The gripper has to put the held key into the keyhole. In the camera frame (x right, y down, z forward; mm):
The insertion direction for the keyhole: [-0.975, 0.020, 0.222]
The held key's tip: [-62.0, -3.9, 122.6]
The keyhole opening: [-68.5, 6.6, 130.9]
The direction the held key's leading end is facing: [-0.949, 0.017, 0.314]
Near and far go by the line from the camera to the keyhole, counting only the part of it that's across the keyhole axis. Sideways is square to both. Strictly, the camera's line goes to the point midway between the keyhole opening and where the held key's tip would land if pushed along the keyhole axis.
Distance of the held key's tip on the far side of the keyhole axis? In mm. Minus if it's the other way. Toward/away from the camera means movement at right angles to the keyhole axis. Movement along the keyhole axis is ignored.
-7
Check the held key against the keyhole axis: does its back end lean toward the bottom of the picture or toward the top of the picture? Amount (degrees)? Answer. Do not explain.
0 deg
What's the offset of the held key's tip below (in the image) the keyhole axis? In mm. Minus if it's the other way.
-10
